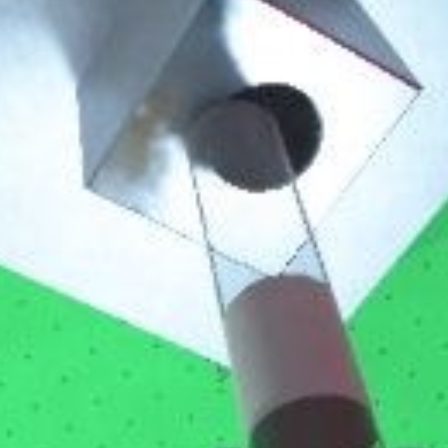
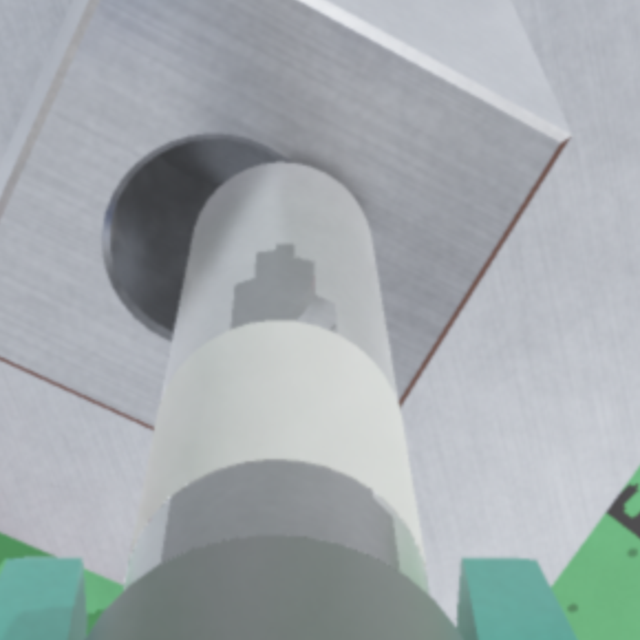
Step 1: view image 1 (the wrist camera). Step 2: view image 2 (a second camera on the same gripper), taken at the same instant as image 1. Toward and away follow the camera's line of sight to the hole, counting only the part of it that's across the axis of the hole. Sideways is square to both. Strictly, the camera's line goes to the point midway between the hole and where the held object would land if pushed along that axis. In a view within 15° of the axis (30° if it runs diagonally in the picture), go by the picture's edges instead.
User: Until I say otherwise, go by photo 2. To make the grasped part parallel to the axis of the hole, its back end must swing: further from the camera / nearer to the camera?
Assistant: Further

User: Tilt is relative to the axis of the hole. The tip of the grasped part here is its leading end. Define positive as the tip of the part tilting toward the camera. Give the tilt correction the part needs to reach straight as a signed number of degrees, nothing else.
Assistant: 7

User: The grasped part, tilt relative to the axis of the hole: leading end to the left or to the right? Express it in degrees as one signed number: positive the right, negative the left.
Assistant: +1

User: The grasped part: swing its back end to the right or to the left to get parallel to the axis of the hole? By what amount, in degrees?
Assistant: Right, 1°
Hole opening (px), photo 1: (264, 138)
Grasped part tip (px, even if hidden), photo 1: (231, 140)
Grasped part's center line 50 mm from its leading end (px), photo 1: (280, 322)
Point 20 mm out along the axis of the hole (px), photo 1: (285, 189)
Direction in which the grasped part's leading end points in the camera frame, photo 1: [-0.02, -0.71, 0.71]
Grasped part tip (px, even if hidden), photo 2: (281, 251)
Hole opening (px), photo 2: (215, 246)
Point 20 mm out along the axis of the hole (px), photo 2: (210, 336)
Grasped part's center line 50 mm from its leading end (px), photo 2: (278, 445)
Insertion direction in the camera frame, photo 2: [0.00, -0.57, 0.82]
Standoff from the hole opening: 1.1 mm
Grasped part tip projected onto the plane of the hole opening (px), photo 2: (281, 247)
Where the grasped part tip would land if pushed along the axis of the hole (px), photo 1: (230, 138)

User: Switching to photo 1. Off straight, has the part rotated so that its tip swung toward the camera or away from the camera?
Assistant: Toward the camera

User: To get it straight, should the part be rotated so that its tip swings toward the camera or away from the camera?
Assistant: Away from the camera
